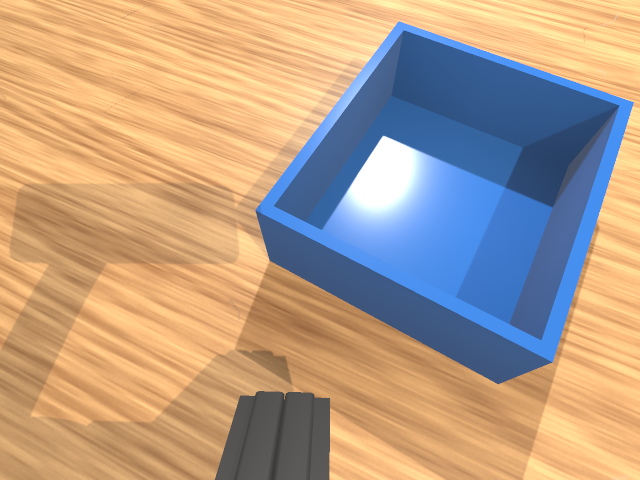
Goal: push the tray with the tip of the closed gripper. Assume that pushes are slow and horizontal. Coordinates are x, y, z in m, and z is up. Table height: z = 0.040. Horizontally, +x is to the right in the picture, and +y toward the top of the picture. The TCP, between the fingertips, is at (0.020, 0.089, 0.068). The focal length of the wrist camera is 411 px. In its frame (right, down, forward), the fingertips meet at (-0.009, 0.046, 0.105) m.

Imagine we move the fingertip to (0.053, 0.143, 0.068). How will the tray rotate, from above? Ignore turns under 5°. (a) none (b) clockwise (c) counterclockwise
a
